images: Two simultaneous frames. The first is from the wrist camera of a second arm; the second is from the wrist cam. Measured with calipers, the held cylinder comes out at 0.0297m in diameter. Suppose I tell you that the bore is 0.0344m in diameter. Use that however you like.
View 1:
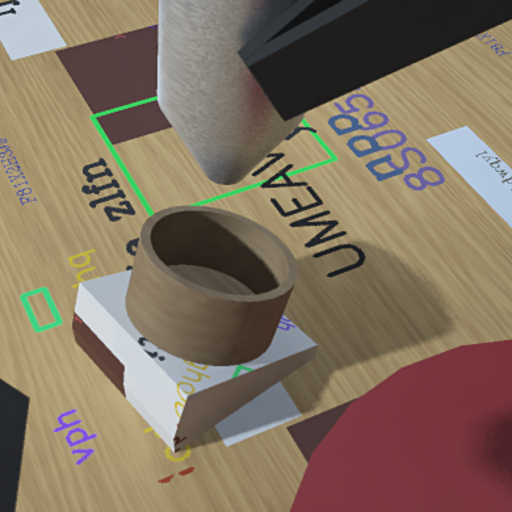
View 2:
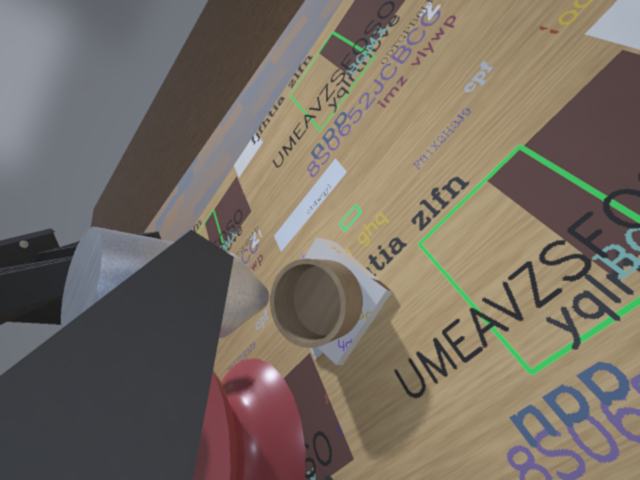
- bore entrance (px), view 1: [220, 250]
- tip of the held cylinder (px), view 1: [224, 171]
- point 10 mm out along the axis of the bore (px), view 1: [231, 215]
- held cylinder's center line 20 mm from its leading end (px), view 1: [233, 88]
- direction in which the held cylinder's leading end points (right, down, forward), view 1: [-0.08, 0.61, 0.79]
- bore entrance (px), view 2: [305, 302]
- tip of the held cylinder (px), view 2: [261, 297]
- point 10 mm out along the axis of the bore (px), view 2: [293, 304]
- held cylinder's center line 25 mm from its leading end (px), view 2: [203, 292]
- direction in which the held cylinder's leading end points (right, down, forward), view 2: [0.65, 0.19, 0.73]
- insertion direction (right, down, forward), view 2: [0.47, 0.08, 0.88]
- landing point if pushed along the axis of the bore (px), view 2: [293, 293]
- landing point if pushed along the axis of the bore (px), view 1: [199, 257]
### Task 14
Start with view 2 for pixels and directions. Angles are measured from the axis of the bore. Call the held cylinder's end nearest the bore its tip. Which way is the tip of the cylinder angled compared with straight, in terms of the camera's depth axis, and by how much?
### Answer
Toward the camera, 11°
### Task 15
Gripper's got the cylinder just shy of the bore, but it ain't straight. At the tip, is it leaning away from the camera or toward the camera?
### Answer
Toward
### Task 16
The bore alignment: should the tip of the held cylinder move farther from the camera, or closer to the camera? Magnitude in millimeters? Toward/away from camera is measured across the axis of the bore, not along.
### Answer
6 mm closer
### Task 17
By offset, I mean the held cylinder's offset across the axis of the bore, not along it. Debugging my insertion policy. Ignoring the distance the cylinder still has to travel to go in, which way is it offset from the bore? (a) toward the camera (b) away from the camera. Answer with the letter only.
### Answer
b
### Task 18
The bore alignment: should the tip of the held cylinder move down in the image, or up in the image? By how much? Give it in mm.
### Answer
5 mm down
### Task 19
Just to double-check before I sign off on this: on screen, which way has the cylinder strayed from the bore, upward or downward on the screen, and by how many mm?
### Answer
Upward, 5 mm
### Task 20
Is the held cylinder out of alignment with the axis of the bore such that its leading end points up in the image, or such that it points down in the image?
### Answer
down
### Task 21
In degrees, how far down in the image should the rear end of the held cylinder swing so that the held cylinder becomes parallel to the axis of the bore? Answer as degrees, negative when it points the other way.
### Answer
+9
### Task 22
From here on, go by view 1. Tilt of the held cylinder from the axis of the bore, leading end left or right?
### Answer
right
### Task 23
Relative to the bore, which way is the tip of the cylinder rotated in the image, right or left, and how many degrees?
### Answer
Right, 8 degrees
